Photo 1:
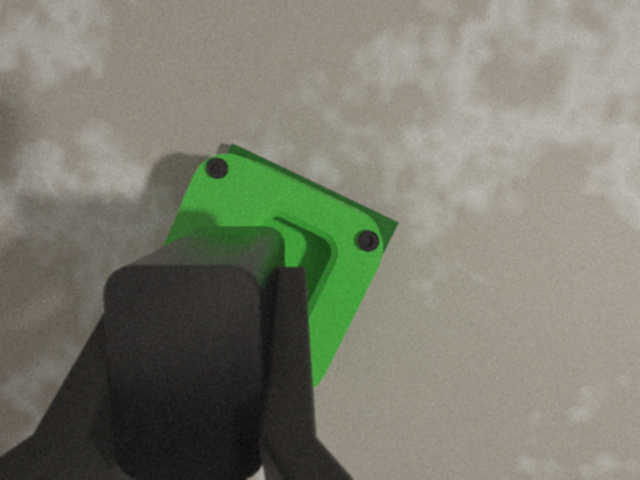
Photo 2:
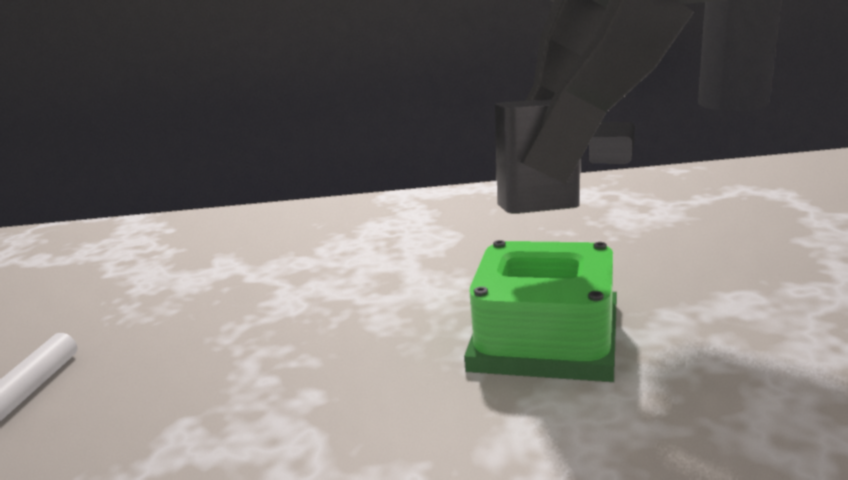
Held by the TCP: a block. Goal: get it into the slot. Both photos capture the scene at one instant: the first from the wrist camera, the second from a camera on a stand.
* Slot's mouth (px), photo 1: (277, 278)
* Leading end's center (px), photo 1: (239, 294)
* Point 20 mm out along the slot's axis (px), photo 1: (260, 293)
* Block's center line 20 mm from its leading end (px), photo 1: (218, 326)
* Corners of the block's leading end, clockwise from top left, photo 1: (189, 225), (284, 225), (286, 360), (195, 360)
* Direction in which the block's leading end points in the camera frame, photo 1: [0.00, -0.15, 0.99]
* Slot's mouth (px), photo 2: (540, 264)
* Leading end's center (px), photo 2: (537, 205)
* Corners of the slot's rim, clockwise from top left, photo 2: (507, 252), (579, 254), (576, 276), (500, 274)
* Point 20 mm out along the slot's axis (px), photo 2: (539, 219)
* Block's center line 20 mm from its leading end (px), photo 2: (537, 154)
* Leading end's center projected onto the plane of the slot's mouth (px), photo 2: (539, 267)
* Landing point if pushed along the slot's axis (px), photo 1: (266, 273)

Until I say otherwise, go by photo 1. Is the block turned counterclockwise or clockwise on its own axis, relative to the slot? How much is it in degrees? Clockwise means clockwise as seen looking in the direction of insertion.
25.2 degrees counterclockwise

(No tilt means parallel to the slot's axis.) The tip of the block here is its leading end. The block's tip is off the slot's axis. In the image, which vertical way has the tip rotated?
Up

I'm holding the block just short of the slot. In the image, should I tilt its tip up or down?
Down

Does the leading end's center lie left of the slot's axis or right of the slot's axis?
Left

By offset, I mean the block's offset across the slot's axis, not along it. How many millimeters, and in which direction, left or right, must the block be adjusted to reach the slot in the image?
2.9 mm, right

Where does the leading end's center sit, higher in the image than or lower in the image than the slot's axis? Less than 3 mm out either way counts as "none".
none

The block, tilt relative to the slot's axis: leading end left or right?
Left

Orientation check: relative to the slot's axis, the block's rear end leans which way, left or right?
Right
